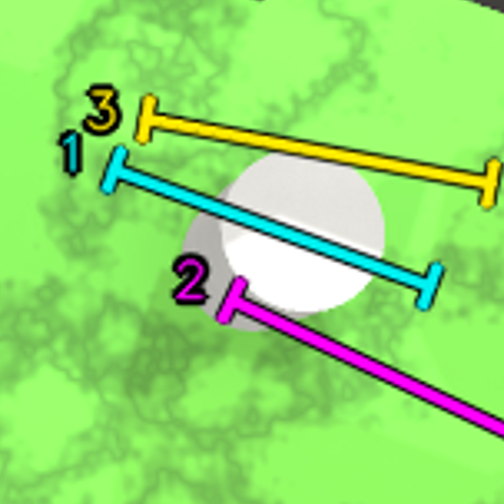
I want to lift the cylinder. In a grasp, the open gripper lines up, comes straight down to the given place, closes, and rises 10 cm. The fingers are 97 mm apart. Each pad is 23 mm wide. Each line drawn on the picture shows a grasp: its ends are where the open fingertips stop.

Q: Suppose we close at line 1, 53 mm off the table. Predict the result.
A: It's held firmly, and lifts cleanly.
